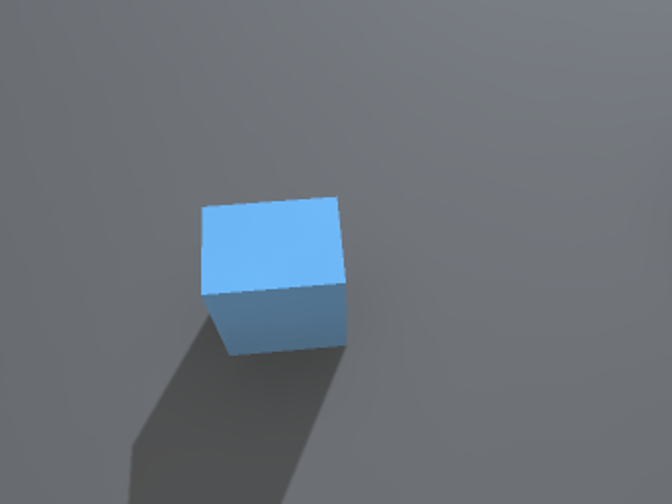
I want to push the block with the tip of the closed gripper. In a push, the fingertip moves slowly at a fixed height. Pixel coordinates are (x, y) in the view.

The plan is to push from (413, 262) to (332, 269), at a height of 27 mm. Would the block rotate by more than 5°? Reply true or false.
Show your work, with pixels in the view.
In the view, it goes mostly left.
The center of mass is at (280, 281). Projected to the push's height, it's at (278, 273).
The push's line passes through the center of mass.
Pushing left, through the center of mass, slides it with almost no turn.
Answer: false
